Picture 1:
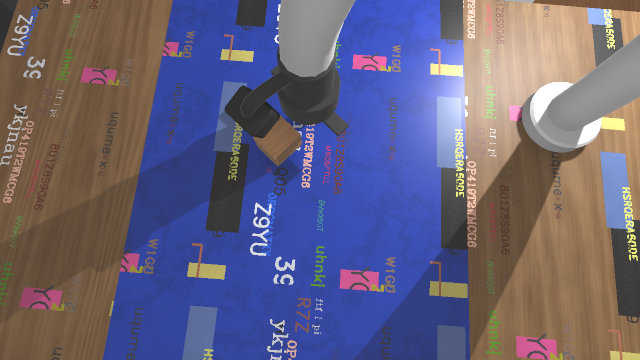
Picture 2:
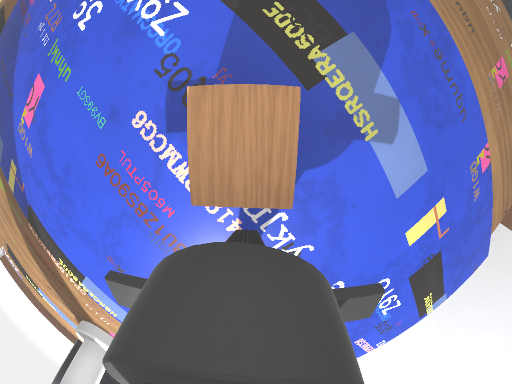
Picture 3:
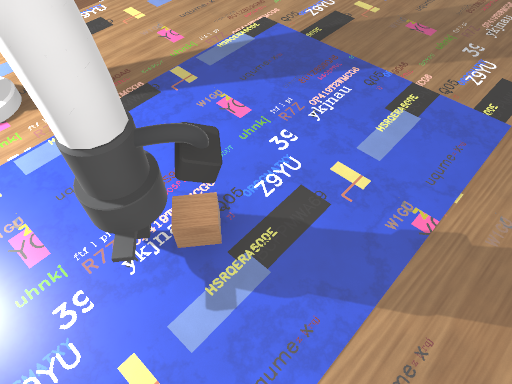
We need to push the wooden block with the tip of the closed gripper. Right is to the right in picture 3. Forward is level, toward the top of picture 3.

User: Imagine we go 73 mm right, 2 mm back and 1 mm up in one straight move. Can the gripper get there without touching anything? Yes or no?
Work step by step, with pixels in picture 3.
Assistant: Path of the gripper's tip: (143, 233) to (217, 233)
Height above the table: 4 mm to 5 mm
After 21 mm, a finger hits the wooden block at (171, 223).
Answer: No
